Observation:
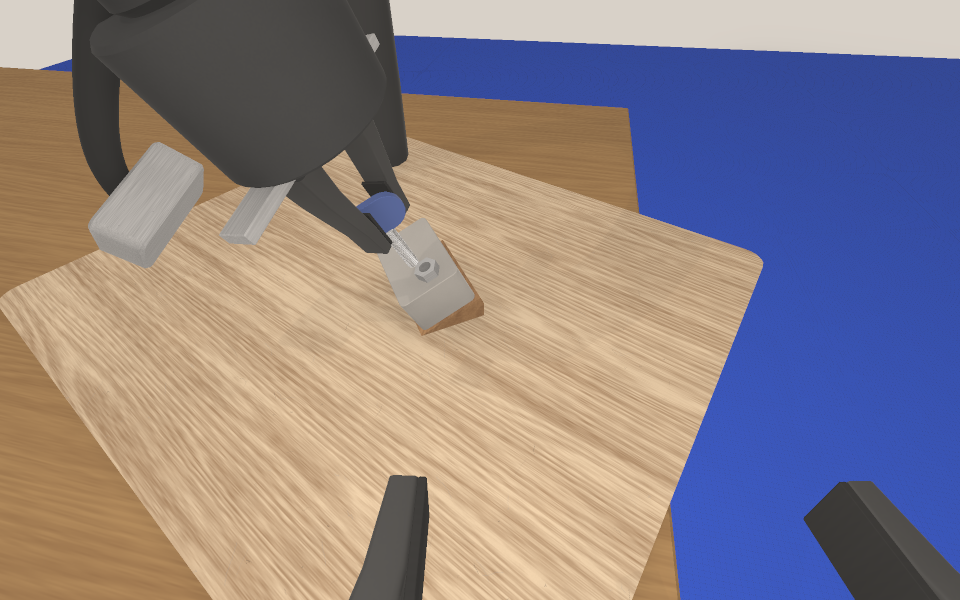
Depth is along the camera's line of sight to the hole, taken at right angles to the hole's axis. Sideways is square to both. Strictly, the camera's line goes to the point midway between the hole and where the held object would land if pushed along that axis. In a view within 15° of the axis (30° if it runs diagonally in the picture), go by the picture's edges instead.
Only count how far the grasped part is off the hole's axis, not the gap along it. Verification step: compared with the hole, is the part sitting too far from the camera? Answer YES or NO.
NO
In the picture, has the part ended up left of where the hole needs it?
Yes
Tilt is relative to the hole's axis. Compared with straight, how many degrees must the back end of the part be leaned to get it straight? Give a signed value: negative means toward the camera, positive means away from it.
+5°
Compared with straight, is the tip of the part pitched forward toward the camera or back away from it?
The tip is pitched back away from the camera.
